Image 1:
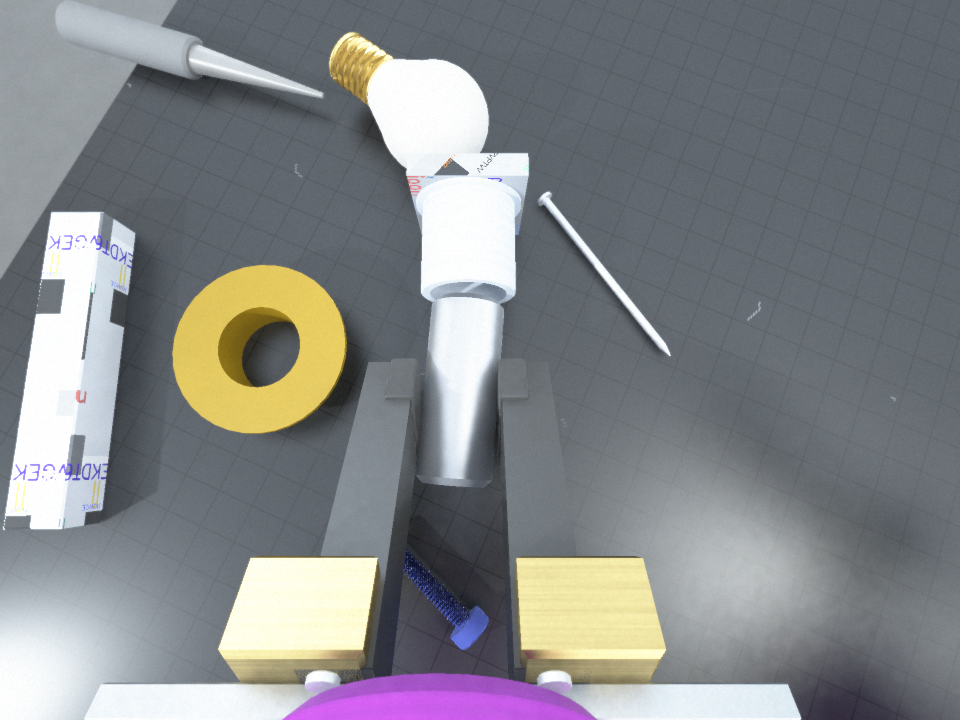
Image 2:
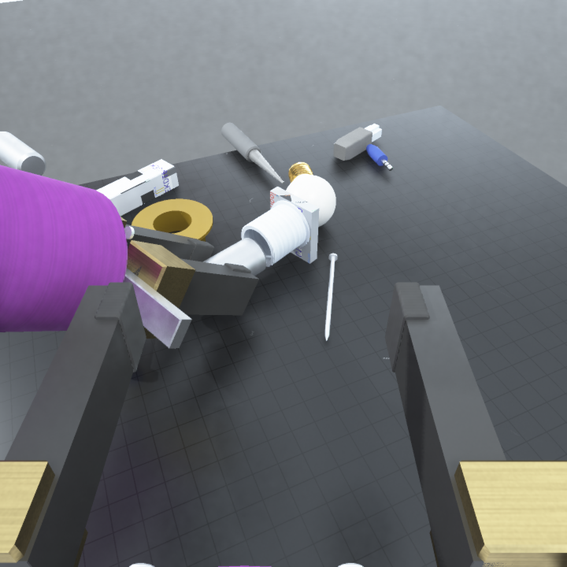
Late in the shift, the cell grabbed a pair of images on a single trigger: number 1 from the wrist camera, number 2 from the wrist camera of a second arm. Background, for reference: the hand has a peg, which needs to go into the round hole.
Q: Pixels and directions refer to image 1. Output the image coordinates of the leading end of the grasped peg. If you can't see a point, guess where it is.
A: [468, 301]
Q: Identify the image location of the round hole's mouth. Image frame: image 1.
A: [468, 294]
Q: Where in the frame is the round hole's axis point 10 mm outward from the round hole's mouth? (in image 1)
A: [468, 327]
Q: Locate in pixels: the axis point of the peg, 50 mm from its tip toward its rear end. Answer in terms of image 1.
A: [454, 472]
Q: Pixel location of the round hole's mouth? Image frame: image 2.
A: [257, 246]
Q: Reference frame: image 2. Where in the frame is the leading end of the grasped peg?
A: [256, 252]
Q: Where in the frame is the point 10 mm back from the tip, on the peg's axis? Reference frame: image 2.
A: [243, 260]
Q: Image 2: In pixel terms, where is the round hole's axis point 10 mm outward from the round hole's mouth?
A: [244, 254]
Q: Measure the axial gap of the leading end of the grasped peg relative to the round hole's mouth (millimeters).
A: 0.8 mm
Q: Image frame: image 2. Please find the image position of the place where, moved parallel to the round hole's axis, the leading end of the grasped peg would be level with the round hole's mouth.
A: [257, 252]
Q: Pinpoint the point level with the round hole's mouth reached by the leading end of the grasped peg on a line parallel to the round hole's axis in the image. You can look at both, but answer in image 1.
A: [468, 299]
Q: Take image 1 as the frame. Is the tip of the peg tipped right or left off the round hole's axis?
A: right
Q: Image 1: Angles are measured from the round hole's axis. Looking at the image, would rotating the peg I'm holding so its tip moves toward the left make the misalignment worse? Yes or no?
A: No
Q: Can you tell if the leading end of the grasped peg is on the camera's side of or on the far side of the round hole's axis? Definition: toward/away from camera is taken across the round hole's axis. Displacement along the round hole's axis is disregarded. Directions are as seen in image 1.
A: far side
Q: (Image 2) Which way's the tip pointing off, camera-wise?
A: Toward the camera.
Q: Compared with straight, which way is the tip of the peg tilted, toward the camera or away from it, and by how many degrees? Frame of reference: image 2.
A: Toward the camera, 3.0°
